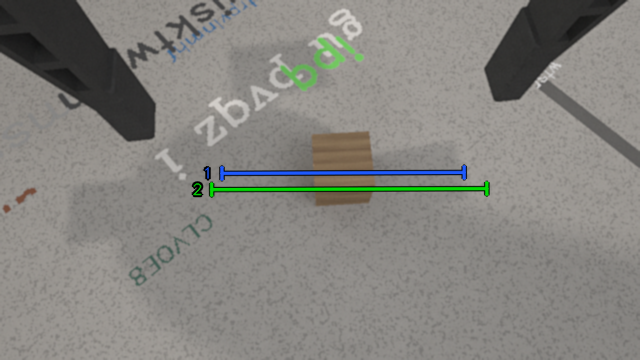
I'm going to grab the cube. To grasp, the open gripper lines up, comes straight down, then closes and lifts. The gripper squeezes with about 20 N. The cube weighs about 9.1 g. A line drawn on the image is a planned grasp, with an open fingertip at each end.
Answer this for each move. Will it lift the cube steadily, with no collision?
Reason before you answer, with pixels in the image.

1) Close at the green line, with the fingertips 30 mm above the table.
Open fingertips: (211, 189) and (486, 188)
Way in: clear.
Between the pads: nothing. They close 5 mm short of it.
Answer: No
